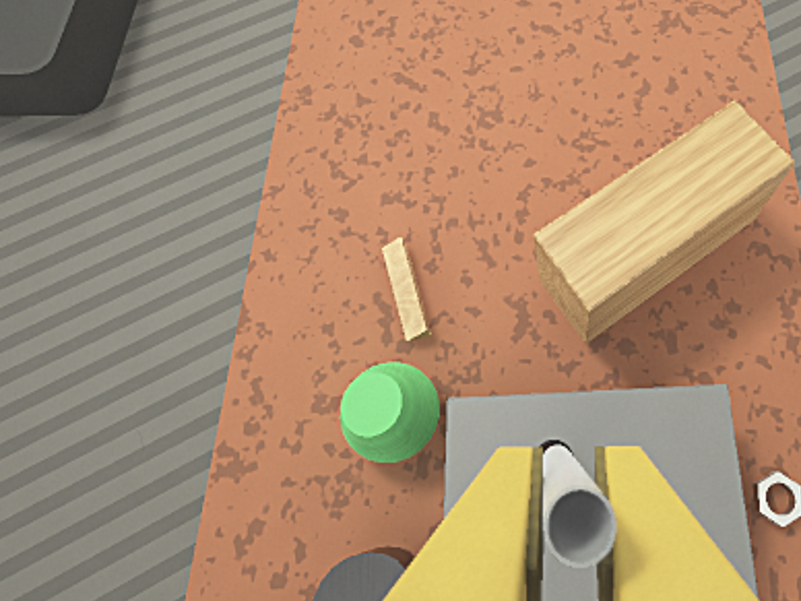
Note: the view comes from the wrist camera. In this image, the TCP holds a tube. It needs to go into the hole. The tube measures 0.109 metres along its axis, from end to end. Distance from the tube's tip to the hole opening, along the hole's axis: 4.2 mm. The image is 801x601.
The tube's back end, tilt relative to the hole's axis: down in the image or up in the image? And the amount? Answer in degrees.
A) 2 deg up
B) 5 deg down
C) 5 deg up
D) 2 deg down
B
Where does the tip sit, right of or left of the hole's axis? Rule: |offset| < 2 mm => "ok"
ok
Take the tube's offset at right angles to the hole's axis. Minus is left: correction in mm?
-1.2 mm
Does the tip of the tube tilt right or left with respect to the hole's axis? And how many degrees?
2 deg left
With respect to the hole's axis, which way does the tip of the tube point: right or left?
Left
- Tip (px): (557, 461)
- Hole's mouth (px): (553, 462)
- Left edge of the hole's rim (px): (532, 462)
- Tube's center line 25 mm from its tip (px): (559, 469)
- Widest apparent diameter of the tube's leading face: 34 px
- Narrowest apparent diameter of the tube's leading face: 31 px
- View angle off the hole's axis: 2 deg
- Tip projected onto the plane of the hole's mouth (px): (557, 462)
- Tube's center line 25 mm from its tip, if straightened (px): (555, 459)
